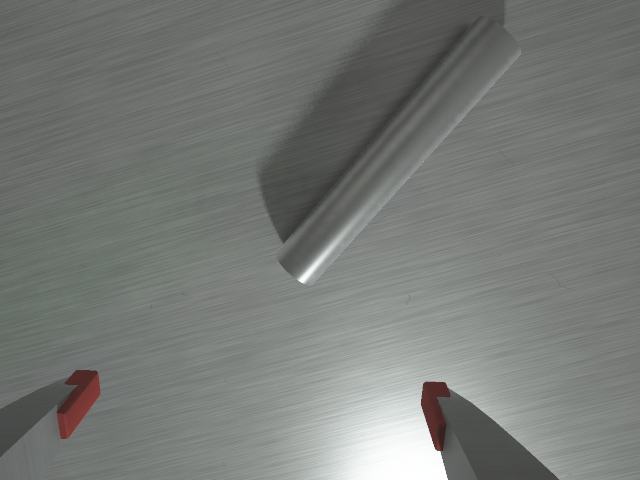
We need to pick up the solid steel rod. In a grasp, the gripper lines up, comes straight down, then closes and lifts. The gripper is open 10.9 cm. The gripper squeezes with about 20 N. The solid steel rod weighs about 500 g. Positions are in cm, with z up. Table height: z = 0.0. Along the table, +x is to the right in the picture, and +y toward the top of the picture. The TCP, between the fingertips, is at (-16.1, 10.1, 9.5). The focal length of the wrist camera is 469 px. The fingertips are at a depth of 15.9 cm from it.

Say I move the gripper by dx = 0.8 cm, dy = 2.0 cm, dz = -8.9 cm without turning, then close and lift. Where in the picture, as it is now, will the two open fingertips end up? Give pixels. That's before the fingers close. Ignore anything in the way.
(190, 245) and (404, 252)

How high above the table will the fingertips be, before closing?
0.6 cm

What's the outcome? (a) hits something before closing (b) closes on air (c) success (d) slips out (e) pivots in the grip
d
